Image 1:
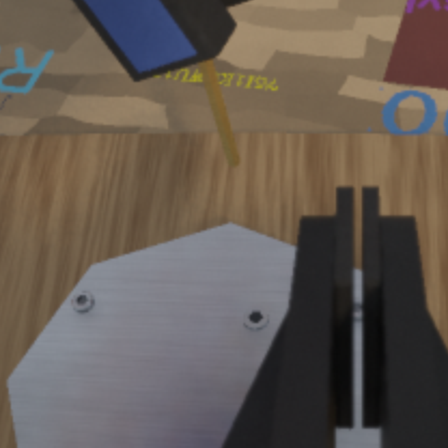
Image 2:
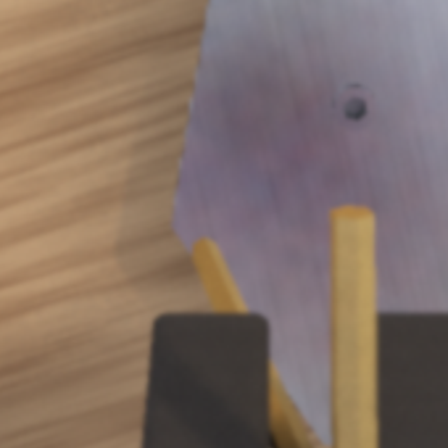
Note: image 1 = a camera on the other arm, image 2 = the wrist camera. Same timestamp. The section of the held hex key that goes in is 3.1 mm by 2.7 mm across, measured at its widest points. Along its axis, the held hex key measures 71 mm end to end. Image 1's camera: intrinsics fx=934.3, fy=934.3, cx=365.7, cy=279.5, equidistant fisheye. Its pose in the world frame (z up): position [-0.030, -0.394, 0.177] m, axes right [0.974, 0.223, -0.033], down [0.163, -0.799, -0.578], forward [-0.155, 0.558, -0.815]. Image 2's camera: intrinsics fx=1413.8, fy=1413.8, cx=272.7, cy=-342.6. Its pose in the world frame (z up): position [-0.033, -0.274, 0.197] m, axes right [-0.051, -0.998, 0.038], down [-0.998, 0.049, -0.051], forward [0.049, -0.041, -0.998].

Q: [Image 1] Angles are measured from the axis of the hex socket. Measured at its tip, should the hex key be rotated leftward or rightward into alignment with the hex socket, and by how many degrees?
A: Leftward, 3°
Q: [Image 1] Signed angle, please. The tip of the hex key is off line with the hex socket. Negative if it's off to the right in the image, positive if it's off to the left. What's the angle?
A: -3°
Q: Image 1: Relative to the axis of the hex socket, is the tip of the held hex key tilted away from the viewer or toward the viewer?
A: Away
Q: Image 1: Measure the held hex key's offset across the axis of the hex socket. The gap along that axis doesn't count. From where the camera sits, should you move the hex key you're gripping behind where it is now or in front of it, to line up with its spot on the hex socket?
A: In front
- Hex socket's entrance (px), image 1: (255, 316)
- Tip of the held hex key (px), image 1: (234, 161)
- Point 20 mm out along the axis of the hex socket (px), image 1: (243, 264)
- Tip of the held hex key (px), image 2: (203, 250)
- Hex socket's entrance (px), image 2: (355, 108)
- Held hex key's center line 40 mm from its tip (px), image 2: (269, 398)
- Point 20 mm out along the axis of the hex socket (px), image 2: (371, 152)
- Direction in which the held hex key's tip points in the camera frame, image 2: [-0.19, 0.09, 0.98]
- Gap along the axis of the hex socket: 28 mm
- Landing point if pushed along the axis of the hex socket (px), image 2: (206, 174)
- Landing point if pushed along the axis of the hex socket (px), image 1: (250, 240)
